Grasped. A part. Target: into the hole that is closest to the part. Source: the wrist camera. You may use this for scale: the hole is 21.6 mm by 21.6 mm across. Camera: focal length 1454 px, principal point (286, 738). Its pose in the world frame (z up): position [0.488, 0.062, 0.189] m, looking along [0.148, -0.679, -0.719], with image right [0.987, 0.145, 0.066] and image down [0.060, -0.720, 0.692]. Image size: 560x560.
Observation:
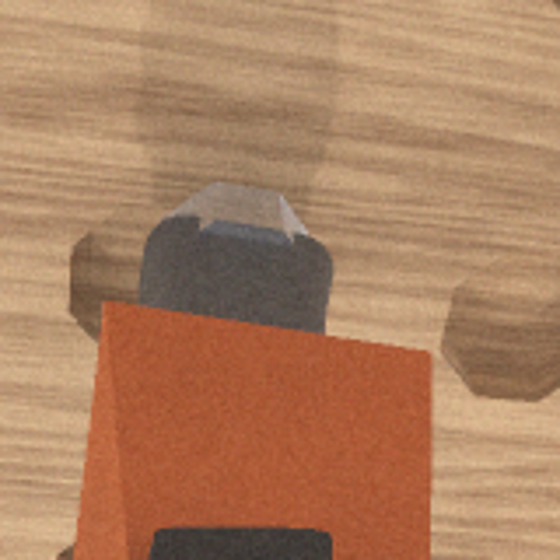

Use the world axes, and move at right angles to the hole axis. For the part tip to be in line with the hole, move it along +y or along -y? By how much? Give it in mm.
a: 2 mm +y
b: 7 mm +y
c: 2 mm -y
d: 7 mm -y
d
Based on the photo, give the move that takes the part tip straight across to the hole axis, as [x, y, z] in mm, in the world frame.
[-9.0, -7.4, 0.0]
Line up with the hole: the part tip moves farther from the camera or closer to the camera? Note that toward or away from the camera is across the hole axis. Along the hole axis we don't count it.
Farther
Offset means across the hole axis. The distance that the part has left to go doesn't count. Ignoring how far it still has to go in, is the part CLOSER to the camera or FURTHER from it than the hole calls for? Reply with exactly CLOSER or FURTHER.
CLOSER
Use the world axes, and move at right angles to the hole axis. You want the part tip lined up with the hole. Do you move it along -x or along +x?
-x
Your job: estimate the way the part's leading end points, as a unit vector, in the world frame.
[0.01, 0.03, -1.00]
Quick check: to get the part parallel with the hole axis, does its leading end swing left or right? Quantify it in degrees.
Left, 1 deg
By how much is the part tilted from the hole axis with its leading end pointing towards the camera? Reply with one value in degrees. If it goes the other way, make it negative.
1
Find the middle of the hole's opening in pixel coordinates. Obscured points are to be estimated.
(155, 289)
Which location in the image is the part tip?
(233, 256)
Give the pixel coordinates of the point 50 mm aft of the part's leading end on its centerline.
(245, 497)
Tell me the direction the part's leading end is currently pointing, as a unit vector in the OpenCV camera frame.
[-0.05, -0.71, 0.70]
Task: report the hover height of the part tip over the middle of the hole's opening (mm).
4 mm
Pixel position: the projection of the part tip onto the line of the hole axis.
(155, 304)
